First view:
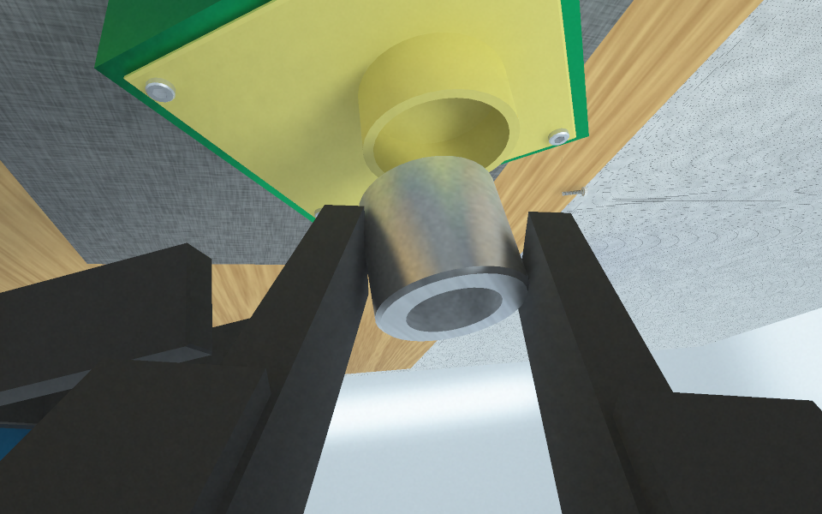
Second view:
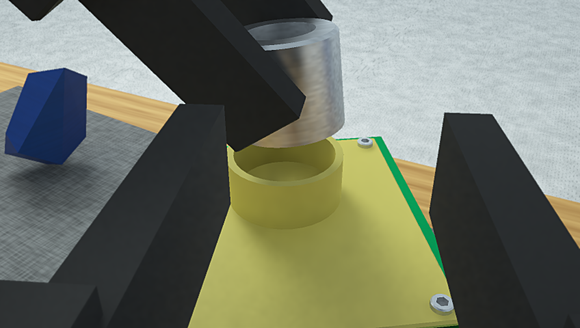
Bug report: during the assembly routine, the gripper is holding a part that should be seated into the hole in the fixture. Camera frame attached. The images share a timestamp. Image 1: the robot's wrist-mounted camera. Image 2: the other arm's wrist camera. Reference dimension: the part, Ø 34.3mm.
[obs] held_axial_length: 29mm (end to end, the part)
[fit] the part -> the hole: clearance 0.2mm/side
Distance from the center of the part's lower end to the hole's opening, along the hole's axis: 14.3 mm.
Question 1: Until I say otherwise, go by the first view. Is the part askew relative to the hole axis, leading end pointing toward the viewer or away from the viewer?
away
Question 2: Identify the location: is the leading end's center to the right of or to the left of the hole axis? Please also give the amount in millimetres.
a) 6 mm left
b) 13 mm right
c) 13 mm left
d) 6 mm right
a
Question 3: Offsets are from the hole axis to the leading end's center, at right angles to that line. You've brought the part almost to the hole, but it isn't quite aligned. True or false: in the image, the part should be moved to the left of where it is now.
False
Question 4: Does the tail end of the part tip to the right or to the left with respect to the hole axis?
right
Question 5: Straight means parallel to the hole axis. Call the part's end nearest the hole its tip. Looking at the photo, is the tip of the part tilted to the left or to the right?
To the left.
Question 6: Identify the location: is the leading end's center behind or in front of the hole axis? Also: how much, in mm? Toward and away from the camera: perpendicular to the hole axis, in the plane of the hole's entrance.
behind, 3 mm
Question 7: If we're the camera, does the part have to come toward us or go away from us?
toward us
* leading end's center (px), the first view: [427, 205]
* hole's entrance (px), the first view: [441, 147]
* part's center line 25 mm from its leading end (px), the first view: [449, 294]
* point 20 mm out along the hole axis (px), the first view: [453, 215]
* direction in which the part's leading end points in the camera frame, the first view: [-0.18, -0.84, 0.51]
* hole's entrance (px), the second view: [284, 152]
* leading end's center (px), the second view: [290, 123]
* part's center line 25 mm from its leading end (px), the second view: [281, 45]
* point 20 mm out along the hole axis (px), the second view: [283, 98]
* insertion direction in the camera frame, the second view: [0.00, 0.84, 0.54]
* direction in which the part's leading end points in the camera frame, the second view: [0.10, 0.89, 0.45]
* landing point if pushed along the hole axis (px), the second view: [290, 162]
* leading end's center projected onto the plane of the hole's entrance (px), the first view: [419, 157]
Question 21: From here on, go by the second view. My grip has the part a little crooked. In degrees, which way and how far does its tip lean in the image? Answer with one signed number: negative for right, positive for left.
-6°
